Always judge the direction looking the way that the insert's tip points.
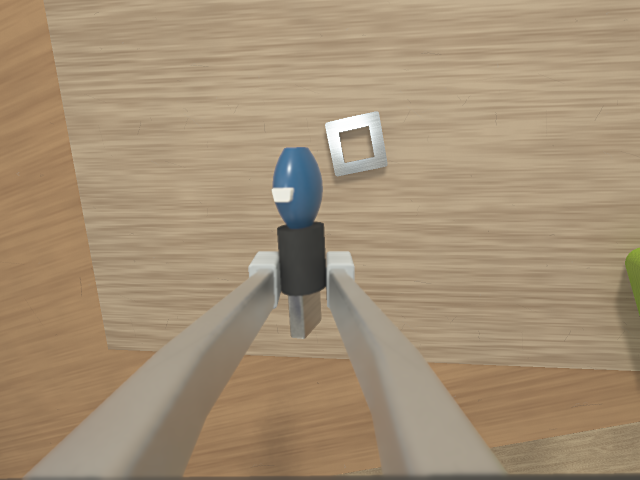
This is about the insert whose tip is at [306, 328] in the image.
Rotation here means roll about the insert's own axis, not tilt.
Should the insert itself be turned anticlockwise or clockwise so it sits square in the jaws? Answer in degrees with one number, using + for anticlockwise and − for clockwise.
19.6
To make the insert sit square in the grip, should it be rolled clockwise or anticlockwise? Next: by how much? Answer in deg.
Anticlockwise, 19.6°
